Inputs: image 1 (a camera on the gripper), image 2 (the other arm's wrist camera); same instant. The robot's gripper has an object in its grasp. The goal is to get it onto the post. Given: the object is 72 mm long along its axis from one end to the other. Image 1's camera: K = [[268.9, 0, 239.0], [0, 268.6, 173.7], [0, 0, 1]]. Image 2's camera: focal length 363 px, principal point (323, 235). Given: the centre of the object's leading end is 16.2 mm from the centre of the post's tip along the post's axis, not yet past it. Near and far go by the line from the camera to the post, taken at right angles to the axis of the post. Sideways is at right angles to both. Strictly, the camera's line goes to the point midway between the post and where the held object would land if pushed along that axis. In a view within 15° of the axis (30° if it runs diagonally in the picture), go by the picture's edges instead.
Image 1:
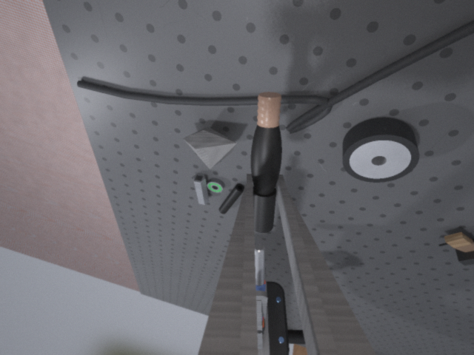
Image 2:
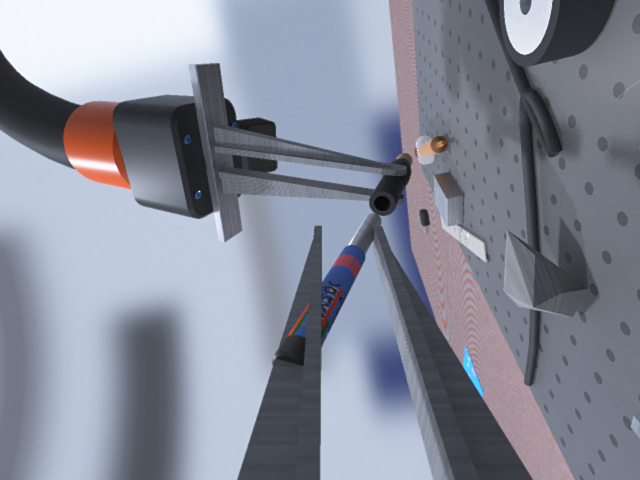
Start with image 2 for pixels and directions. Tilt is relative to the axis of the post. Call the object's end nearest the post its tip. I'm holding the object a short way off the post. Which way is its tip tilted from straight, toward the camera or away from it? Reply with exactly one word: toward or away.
away
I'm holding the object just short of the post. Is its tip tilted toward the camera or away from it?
Away from the camera.
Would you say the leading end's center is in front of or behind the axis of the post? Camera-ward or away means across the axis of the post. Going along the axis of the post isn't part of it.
in front
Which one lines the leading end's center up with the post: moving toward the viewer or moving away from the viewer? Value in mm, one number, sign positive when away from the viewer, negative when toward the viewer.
1.8
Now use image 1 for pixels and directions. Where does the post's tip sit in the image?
(258, 246)
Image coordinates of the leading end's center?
(262, 225)
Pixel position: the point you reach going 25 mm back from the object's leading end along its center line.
(264, 188)
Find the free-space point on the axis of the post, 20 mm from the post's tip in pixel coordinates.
(258, 220)
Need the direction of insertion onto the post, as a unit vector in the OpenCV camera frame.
[0.04, 0.85, 0.52]
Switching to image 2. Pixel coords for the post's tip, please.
(373, 220)
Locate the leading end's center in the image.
(382, 203)
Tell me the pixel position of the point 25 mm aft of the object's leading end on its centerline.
(391, 185)
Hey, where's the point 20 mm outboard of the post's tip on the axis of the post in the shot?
(382, 204)
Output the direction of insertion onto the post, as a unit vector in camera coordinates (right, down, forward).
[-0.33, 0.41, -0.85]
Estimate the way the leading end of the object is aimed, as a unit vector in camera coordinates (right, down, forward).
[-0.33, 0.44, -0.83]
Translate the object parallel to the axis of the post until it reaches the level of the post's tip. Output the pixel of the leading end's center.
(374, 216)
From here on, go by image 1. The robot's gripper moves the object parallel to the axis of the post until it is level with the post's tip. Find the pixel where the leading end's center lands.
(262, 246)
